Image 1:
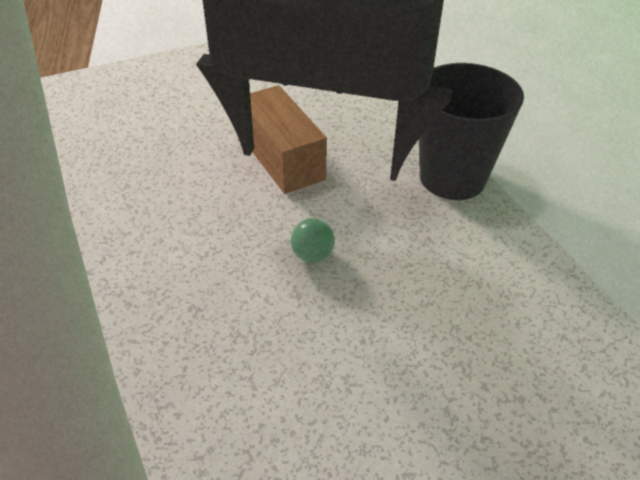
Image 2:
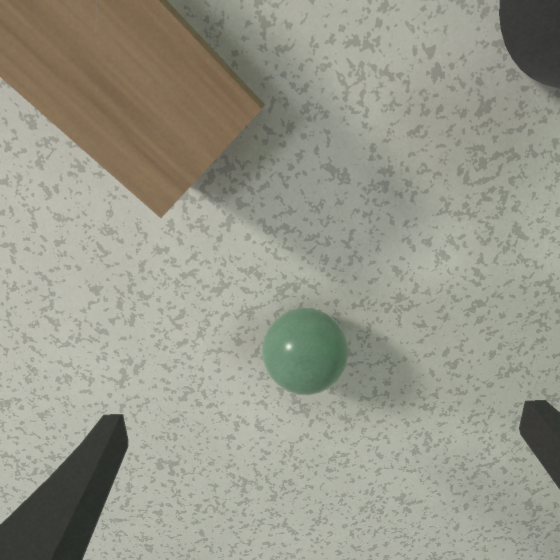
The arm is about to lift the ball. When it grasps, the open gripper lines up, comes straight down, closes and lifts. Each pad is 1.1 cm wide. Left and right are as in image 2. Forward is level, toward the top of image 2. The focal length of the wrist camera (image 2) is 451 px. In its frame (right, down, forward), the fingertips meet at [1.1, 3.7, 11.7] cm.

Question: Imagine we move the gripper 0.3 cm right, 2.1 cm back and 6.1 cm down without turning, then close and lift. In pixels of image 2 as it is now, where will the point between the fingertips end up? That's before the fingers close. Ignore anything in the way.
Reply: [313, 361]

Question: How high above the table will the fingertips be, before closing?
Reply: 1.8 cm

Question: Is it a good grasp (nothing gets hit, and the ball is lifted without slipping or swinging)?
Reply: Yes.

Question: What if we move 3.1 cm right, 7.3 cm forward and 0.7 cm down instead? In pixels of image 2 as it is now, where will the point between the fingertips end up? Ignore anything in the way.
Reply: [479, 120]

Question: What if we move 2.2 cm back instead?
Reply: [320, 485]
